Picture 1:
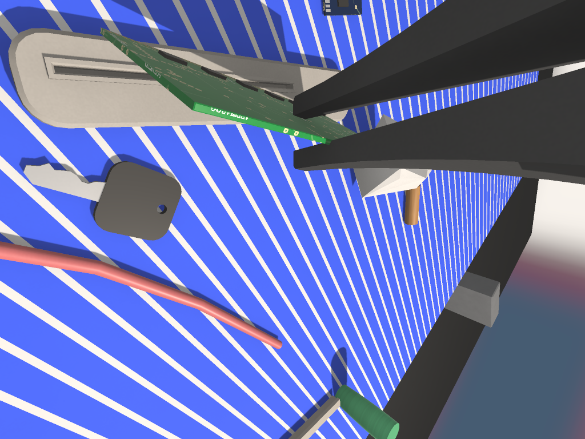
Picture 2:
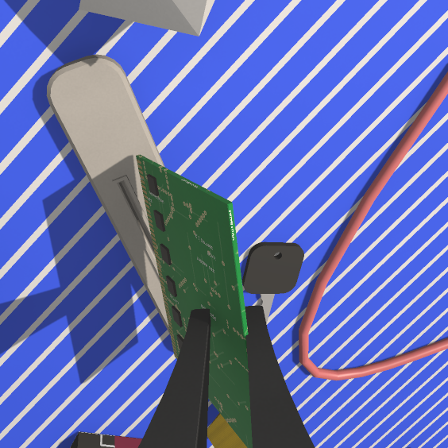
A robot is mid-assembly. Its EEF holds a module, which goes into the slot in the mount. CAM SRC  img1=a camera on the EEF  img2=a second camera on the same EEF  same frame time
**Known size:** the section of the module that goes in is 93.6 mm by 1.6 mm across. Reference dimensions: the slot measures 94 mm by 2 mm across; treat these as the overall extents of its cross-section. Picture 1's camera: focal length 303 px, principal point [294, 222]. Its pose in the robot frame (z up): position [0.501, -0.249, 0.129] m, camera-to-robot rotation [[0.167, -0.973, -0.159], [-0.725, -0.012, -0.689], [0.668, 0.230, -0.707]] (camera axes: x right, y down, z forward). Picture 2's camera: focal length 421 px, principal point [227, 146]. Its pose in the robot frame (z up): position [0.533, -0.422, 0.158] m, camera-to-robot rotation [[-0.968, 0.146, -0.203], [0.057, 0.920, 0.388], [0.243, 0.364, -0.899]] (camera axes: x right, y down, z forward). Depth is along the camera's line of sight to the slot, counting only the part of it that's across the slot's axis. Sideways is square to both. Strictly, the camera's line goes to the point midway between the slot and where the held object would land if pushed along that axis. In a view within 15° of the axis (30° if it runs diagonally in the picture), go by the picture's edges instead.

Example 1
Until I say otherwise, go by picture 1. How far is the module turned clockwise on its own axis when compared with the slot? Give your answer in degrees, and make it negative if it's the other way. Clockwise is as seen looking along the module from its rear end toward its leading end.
13

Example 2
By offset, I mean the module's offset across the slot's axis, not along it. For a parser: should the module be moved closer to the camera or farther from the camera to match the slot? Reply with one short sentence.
It should be moved closer to the camera.

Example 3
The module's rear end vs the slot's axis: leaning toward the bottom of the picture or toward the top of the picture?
down

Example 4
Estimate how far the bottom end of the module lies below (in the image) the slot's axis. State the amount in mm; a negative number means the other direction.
2.5

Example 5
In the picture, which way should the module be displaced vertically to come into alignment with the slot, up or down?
Up

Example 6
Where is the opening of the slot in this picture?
[204, 79]

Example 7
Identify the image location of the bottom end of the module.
[234, 80]

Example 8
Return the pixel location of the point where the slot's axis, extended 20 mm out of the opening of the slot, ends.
[230, 73]

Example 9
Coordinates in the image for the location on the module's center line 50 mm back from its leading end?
[319, 132]

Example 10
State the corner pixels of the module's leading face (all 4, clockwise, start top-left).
[110, 30], [306, 105], [305, 108], [109, 36]

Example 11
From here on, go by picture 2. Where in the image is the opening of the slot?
[165, 273]

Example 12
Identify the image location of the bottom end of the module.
[158, 263]

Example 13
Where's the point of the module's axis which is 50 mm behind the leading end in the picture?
[230, 331]

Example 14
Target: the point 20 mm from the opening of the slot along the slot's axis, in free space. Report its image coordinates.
[171, 306]

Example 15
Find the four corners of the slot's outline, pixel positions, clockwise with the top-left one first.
[120, 187], [125, 185], [201, 342], [197, 343]

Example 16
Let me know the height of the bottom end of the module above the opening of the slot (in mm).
5.8 mm

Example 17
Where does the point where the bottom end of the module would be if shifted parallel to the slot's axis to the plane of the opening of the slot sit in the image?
[157, 255]

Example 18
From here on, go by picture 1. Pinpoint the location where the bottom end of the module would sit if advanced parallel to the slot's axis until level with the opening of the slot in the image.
[227, 82]

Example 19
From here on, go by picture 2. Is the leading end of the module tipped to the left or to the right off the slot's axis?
left

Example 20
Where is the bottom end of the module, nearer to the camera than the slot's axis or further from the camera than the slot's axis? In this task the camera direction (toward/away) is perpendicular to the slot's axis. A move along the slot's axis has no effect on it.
nearer

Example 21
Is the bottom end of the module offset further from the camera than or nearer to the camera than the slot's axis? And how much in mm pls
nearer, 10.1 mm
